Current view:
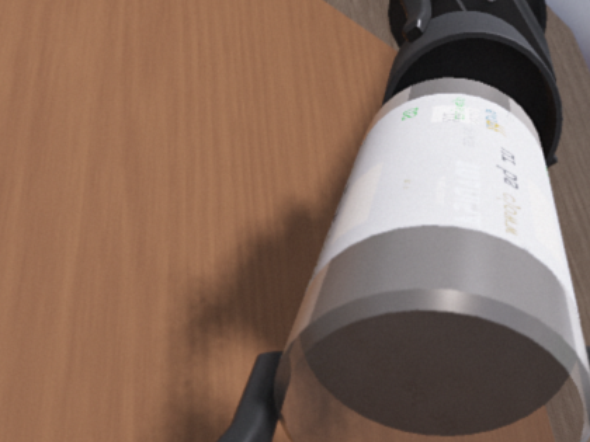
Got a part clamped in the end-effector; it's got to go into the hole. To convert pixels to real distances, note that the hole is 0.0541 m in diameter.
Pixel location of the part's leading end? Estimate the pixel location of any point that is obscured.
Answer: (451, 165)
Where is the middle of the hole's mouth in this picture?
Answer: (471, 127)
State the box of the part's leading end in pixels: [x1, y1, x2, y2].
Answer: [369, 83, 533, 234]
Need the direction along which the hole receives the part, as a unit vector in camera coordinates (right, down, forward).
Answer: [0.00, -0.50, 0.86]
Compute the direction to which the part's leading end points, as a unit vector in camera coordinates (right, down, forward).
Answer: [0.06, -0.58, 0.82]
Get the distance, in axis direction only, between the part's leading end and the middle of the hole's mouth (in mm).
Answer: 29.0 mm
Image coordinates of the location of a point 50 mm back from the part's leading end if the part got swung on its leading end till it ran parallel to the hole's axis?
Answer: (459, 251)
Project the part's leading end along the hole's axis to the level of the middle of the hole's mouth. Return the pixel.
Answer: (448, 132)
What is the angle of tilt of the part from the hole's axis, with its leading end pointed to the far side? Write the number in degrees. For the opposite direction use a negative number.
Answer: -4
